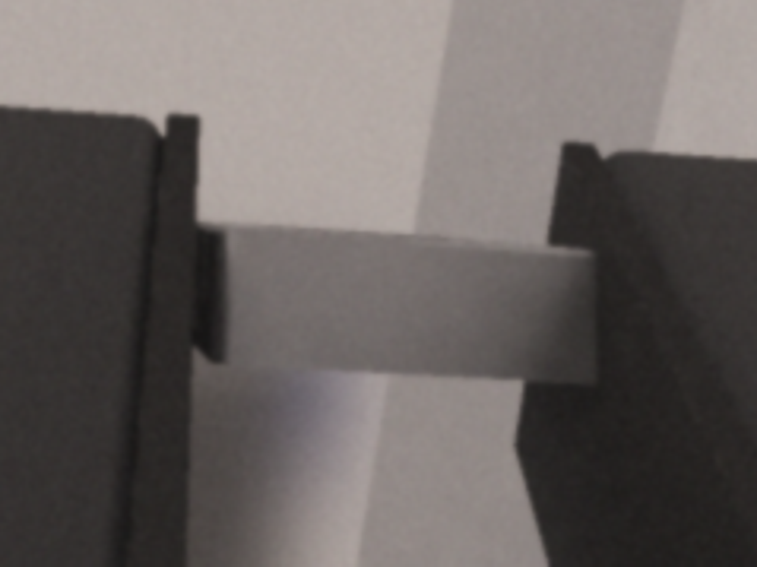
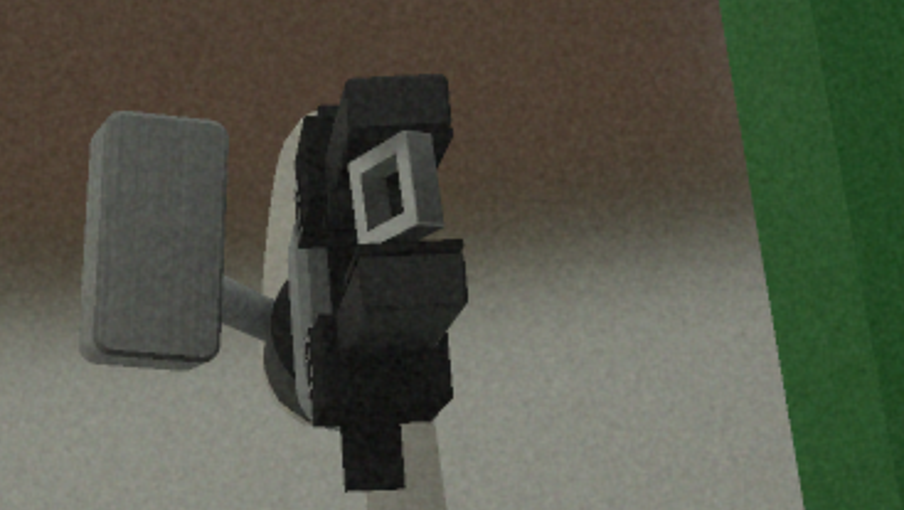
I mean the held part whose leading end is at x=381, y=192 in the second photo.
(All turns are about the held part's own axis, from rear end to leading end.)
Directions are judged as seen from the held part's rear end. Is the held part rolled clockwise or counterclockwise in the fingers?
Clockwise
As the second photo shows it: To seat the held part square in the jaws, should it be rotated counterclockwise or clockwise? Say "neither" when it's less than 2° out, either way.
Clockwise
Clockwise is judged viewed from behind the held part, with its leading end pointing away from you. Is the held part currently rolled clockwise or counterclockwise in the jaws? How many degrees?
Clockwise, 4.6°
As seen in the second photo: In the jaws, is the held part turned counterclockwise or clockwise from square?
Counterclockwise
